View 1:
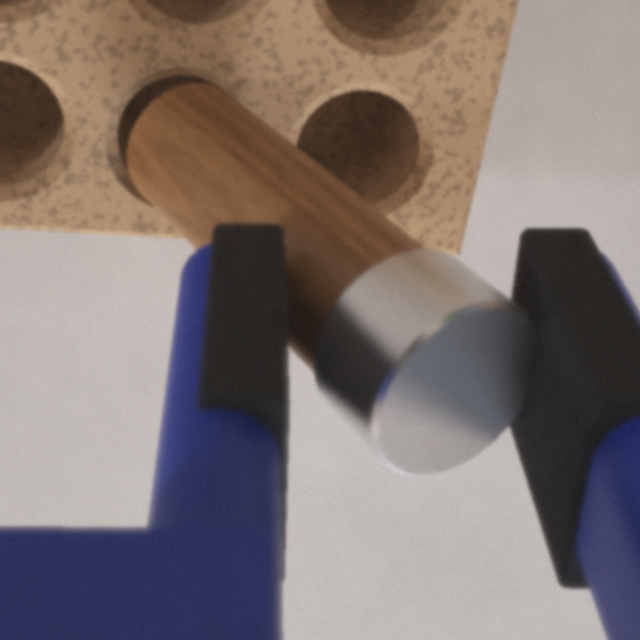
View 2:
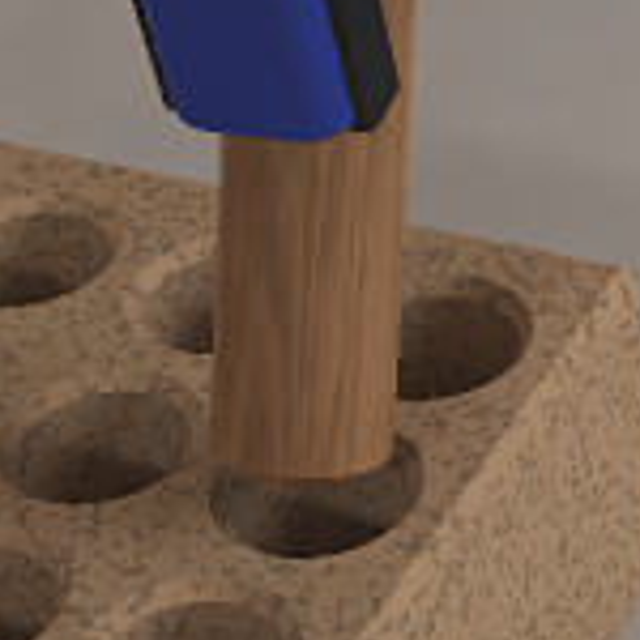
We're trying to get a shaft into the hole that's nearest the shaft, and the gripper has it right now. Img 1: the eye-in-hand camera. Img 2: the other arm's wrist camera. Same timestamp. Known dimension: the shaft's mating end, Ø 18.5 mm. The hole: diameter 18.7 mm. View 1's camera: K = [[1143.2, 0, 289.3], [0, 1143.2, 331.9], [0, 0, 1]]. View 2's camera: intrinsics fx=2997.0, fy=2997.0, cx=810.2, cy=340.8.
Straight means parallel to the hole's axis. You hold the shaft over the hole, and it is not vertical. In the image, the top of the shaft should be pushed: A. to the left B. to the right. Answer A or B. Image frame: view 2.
A
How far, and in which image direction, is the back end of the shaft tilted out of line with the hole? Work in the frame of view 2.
13° to the right
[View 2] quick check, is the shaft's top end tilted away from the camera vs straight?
yes
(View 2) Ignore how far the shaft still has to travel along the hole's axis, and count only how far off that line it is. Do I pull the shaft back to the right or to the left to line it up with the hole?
right
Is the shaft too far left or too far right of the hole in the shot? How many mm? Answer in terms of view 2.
Left, 1.2 mm
